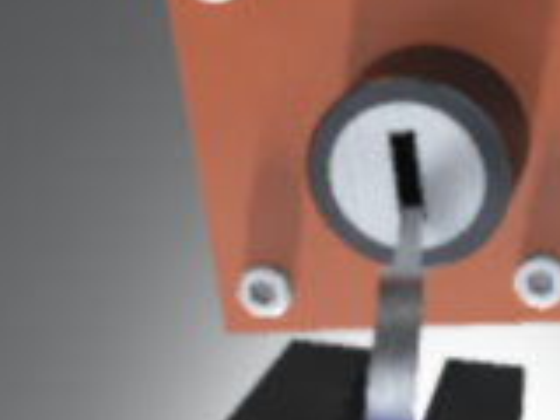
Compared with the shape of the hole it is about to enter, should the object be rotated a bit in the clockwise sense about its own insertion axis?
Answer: No
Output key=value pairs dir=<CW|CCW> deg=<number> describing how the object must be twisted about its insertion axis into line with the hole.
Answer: dir=CCW deg=10
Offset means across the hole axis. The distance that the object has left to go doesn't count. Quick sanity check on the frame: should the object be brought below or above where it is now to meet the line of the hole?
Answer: Above
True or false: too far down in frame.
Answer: True
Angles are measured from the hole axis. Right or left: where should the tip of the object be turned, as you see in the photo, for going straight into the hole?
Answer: right
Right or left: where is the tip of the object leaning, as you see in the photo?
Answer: left
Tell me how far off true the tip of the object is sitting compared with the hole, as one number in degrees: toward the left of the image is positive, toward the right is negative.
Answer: 12°
